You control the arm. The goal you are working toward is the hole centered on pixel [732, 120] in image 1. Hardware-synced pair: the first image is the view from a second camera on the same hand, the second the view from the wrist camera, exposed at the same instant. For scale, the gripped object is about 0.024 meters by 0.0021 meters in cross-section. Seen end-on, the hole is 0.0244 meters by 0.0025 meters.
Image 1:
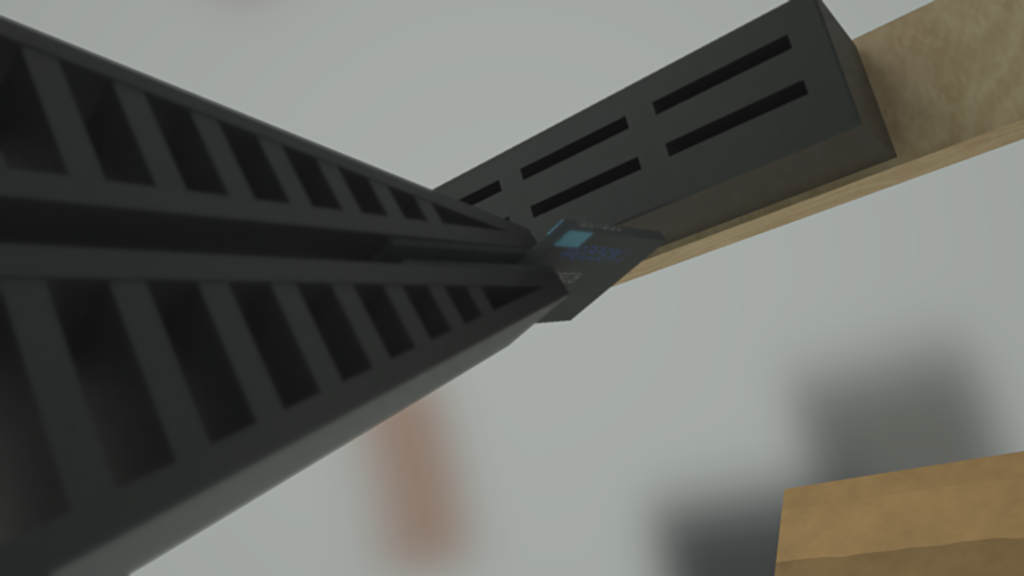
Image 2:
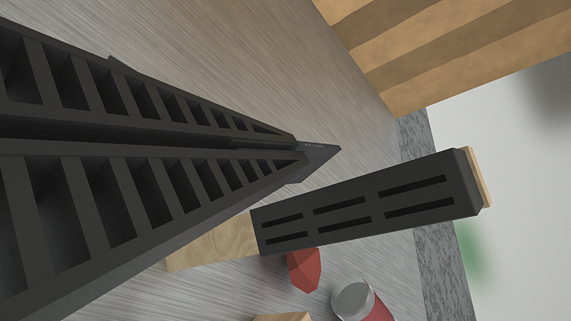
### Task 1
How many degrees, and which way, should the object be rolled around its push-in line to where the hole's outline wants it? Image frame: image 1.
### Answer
19° clockwise.
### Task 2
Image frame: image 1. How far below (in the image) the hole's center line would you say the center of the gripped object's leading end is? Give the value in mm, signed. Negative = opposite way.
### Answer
30.7
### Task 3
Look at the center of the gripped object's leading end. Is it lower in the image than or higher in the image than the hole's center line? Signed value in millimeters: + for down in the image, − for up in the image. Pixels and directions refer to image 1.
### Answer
30.7
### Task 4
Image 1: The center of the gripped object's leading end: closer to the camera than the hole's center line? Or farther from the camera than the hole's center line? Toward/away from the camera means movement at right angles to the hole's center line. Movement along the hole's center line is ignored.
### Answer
Farther
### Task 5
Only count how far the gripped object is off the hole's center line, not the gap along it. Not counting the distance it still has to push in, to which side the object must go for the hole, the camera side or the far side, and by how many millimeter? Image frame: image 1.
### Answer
To the camera side, 13.1 mm.
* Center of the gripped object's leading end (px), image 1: [614, 277]
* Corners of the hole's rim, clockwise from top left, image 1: [664, 143], [803, 79], [808, 94], [669, 157]
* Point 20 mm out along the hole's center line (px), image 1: [686, 94]
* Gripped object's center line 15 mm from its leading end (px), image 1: [570, 277]
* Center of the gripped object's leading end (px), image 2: [319, 164]
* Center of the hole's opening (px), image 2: [281, 220]
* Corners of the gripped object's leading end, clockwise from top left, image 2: [298, 179], [339, 145], [342, 149], [300, 183]
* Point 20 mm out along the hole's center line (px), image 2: [252, 228]
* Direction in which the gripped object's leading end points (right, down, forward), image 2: [0.56, 0.01, 0.83]
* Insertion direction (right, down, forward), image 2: [0.57, 0.00, 0.82]
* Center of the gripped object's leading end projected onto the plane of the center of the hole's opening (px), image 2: [321, 164]
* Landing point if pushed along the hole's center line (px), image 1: [619, 277]
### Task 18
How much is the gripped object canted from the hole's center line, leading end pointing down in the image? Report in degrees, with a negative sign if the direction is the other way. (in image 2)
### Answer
0
